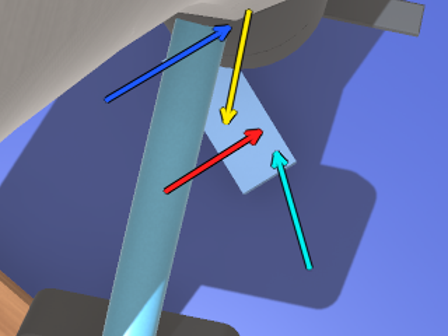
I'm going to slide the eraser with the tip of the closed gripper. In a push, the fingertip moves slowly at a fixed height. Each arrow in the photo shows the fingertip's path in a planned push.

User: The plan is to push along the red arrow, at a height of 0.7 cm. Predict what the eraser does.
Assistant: It slides, and turns counterclockwise by about 45° (seen from above).
